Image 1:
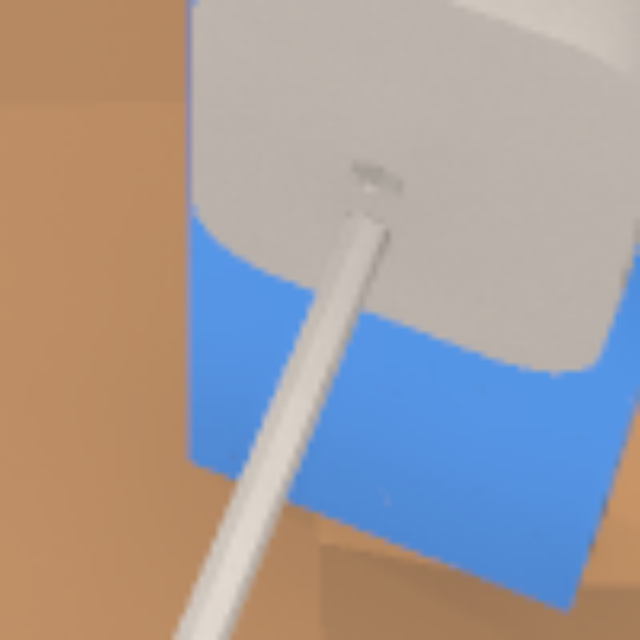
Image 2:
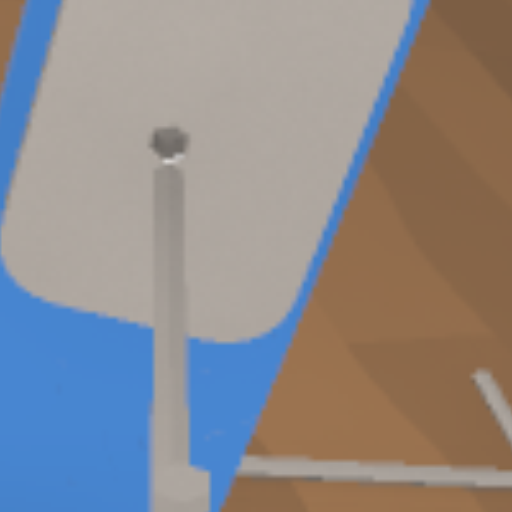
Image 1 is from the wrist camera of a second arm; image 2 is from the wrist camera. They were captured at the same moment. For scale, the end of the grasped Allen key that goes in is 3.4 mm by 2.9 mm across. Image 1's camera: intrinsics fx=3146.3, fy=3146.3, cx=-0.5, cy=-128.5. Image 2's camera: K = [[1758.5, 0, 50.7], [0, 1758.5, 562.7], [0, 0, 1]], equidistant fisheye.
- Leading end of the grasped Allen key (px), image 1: [370, 224]
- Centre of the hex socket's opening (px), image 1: [376, 179]
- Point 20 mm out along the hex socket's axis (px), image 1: [272, 426]
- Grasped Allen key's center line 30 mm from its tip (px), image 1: [215, 605]
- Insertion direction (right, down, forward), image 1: [0.41, -0.78, 0.47]
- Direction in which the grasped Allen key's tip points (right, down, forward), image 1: [0.40, -0.79, 0.47]
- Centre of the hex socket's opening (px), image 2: [169, 144]
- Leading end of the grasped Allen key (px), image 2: [168, 176]
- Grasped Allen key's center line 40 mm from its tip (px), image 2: [170, 424]
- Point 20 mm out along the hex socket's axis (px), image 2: [168, 250]
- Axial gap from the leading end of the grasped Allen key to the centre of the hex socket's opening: 2 mm
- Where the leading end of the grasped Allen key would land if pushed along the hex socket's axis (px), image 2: [168, 165]
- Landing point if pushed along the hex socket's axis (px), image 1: [382, 197]
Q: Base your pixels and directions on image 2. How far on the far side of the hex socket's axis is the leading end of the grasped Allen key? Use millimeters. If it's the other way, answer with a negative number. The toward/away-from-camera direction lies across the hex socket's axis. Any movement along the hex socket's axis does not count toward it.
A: 2
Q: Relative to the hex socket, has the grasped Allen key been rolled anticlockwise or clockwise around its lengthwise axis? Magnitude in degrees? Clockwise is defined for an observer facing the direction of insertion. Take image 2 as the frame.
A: Unclear from this view: somewhere between 15.0 degrees clockwise and 26.0 degrees anticlockwise. I'd look again from closer, or from another side.
